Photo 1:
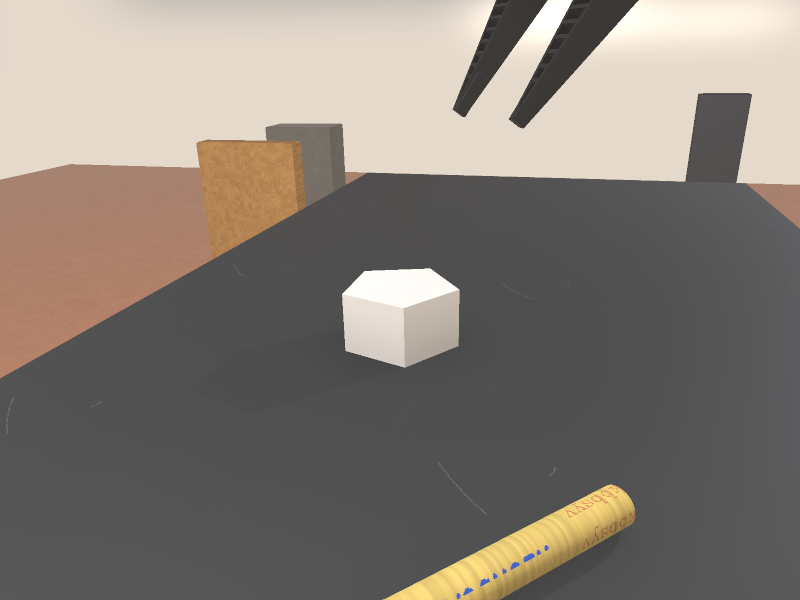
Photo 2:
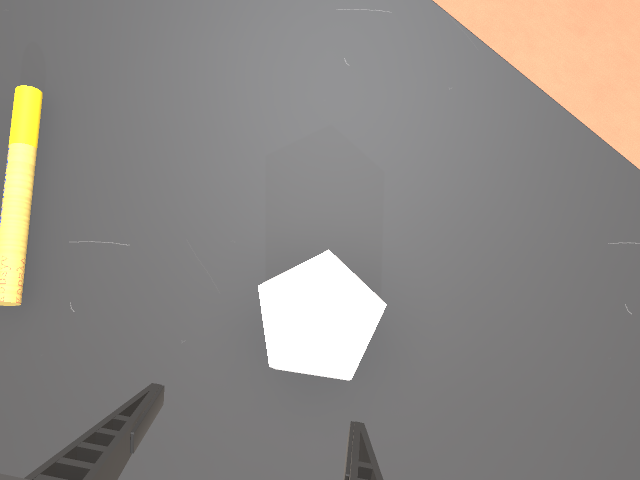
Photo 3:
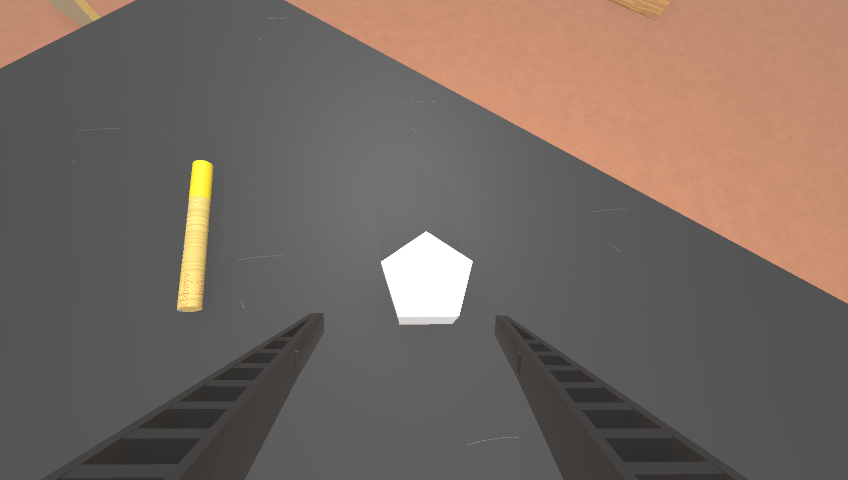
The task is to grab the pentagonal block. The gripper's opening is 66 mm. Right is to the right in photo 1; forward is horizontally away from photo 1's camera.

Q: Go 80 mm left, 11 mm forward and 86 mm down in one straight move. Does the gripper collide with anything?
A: No.
